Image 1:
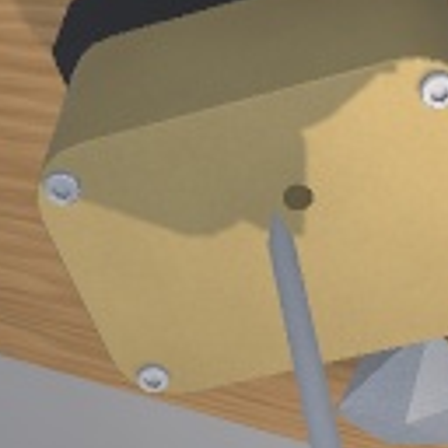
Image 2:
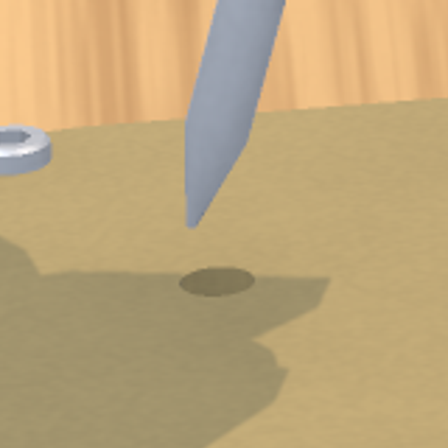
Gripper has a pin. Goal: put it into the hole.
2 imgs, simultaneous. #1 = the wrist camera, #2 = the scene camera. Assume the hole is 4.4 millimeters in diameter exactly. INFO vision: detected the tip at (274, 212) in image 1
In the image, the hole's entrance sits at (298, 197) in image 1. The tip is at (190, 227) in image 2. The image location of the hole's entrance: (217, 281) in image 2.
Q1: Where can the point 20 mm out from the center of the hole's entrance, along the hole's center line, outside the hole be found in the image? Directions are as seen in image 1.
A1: (300, 280)

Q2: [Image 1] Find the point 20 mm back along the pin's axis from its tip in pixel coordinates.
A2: (299, 328)

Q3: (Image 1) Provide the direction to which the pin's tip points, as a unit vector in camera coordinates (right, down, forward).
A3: [-0.16, -0.80, 0.58]

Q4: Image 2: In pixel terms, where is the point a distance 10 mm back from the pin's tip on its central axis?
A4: (236, 57)

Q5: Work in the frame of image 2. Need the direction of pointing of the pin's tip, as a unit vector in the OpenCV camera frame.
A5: [-0.25, 0.88, 0.41]

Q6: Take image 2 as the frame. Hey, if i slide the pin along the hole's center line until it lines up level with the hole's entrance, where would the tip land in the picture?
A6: (195, 304)

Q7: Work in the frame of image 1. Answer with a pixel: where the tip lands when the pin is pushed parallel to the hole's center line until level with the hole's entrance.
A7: (274, 194)

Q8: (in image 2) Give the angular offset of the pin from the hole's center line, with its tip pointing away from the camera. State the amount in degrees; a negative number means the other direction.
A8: -6

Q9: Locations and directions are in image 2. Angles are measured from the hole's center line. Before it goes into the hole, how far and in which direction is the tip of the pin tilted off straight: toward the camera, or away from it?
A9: 6° toward the camera

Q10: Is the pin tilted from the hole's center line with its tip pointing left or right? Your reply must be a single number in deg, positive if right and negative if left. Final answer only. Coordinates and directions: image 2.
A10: -18

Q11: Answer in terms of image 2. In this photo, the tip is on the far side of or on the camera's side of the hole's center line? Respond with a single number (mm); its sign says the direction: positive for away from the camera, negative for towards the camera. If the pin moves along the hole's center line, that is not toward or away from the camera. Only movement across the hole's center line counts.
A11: -3.2

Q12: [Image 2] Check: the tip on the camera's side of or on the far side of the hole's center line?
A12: camera's side

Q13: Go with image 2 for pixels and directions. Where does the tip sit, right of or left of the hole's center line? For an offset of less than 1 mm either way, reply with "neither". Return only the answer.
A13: left

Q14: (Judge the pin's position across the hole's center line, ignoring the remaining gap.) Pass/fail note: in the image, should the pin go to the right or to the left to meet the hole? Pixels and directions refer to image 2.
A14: To the right
